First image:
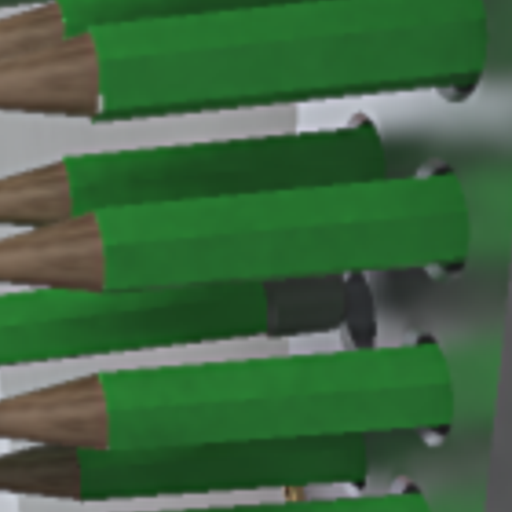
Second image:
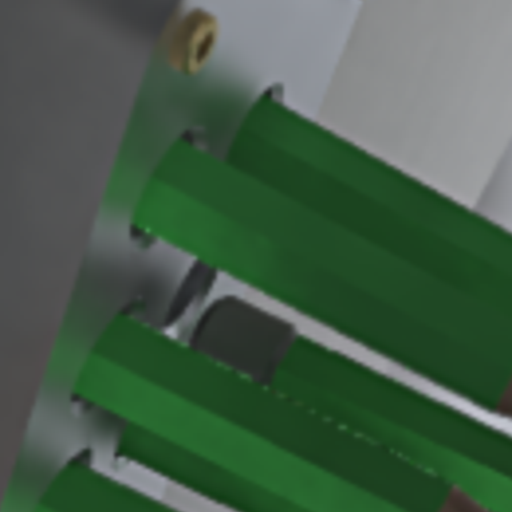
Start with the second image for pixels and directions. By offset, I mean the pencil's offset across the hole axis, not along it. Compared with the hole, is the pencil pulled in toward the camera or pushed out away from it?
Pushed out

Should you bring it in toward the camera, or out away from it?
In toward the camera

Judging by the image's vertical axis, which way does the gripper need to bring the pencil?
Up

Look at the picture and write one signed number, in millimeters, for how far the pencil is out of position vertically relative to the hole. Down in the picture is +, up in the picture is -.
+3 mm

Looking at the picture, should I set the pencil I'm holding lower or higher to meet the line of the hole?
higher

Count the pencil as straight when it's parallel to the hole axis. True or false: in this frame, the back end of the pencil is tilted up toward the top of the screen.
True

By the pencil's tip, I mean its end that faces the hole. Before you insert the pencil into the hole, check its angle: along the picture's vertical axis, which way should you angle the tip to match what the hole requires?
Up
